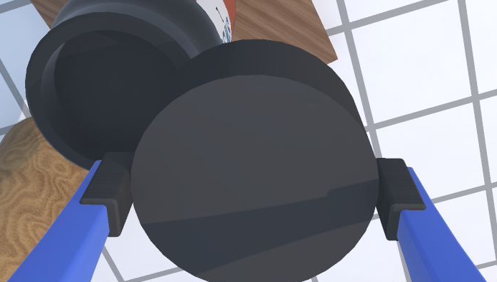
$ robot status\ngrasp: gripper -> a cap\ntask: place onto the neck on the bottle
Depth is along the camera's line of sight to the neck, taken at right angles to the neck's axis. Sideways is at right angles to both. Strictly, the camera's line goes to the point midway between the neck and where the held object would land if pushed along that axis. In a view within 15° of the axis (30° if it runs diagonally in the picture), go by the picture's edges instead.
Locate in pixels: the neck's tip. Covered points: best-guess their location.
(116, 102)
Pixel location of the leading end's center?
(257, 141)
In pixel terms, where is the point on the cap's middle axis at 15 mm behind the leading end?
(256, 171)
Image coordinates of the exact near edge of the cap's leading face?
(293, 45)
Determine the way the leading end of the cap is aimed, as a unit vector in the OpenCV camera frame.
[-0.04, -0.48, 0.88]
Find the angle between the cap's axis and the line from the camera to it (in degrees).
25
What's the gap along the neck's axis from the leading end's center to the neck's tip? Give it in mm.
13 mm
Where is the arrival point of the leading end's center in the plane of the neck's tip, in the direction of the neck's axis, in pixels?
(257, 120)
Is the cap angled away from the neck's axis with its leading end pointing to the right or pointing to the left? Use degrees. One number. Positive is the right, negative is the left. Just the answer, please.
0
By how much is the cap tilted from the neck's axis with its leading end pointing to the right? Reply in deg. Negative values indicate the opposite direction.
0
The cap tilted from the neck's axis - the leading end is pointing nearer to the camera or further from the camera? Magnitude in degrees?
0°
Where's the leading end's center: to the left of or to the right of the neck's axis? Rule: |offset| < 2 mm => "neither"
right
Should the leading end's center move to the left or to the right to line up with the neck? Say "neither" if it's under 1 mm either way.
left
